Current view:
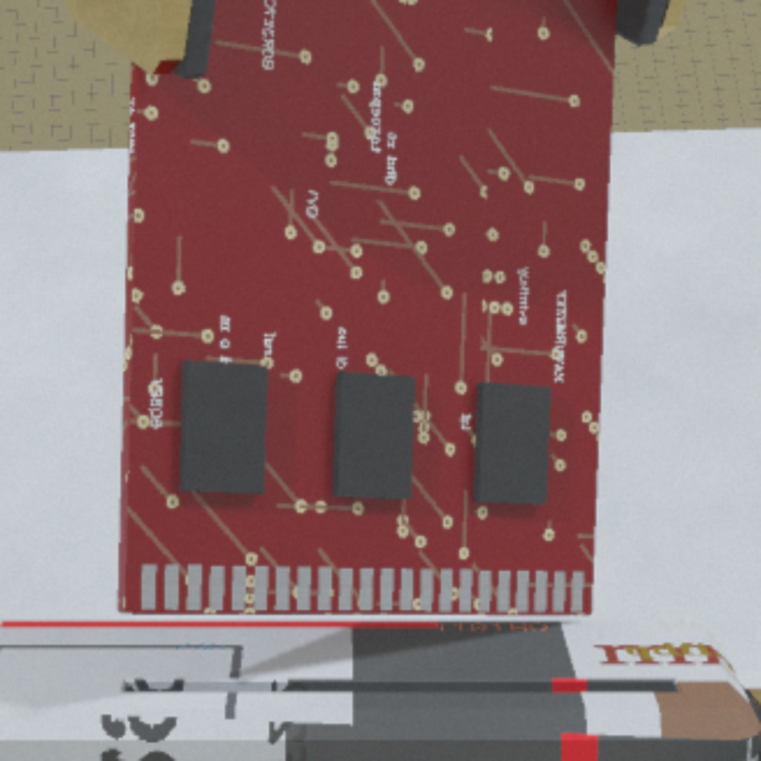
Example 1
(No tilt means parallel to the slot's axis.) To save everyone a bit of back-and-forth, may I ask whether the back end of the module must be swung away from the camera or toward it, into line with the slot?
Toward

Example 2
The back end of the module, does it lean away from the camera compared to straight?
Yes

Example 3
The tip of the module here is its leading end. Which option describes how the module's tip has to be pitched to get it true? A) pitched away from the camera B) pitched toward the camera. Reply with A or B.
A

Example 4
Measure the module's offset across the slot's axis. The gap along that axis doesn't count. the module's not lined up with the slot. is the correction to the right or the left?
to the right

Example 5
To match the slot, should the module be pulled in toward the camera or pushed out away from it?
Pulled in
